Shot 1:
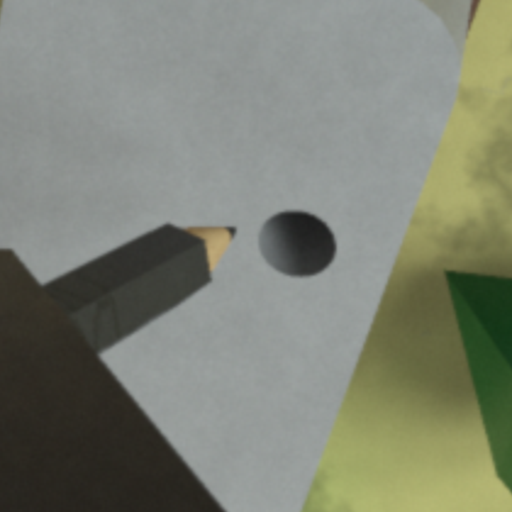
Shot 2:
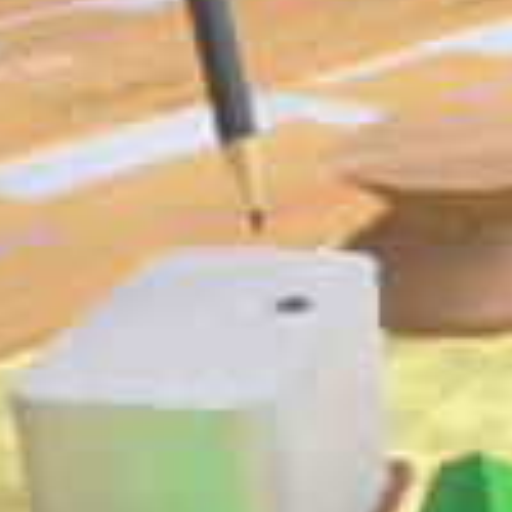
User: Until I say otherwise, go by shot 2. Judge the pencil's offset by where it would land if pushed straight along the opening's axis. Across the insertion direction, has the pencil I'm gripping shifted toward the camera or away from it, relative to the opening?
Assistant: It has shifted away from the camera.

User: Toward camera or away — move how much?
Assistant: 8.4 mm toward the camera.

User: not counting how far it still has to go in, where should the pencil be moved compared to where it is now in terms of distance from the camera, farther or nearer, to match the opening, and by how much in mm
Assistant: nearer, 8.4 mm

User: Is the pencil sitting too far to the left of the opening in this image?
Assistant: Yes

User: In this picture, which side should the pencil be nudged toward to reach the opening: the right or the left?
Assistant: It should be nudged toward the right.

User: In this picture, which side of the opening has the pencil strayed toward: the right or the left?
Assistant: It has strayed toward the left.

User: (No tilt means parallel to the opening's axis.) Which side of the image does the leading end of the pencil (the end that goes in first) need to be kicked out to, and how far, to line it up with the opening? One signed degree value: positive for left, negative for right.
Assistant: 8°

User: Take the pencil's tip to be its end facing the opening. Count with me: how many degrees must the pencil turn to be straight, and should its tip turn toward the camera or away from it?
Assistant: 17 degrees, away from the camera.

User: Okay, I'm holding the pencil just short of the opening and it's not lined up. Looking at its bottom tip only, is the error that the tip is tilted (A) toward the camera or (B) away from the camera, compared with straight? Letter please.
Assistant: A

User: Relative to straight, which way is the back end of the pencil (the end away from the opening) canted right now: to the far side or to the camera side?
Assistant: Far side
